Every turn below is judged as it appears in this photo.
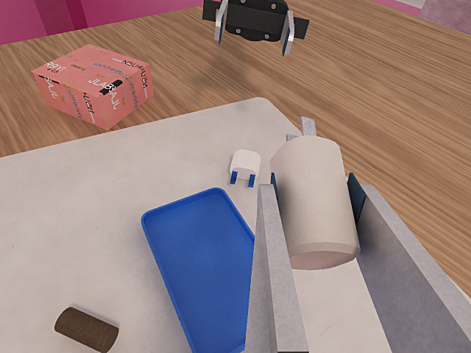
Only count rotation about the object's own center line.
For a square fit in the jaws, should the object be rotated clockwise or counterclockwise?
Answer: Counterclockwise
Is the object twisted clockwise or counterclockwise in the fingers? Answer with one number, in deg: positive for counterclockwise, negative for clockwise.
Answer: -19.1
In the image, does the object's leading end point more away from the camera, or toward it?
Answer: Away
